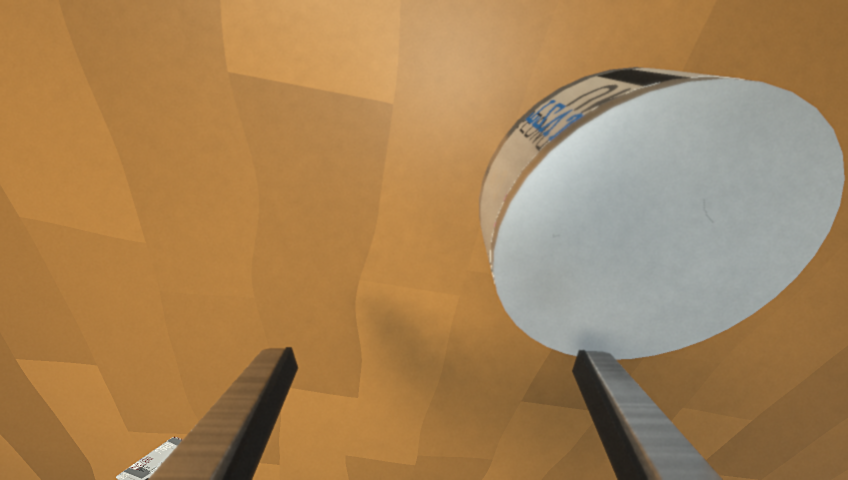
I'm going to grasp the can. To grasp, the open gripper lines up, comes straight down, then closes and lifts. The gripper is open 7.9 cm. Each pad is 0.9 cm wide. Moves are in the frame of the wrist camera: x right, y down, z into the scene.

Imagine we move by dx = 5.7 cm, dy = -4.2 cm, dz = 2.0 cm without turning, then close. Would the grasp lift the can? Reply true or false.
false

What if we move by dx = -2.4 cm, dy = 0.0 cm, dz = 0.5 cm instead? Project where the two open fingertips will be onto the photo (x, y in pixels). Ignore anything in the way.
(223, 350) and (485, 353)

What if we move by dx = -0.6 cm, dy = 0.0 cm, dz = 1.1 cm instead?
(289, 344) and (538, 347)
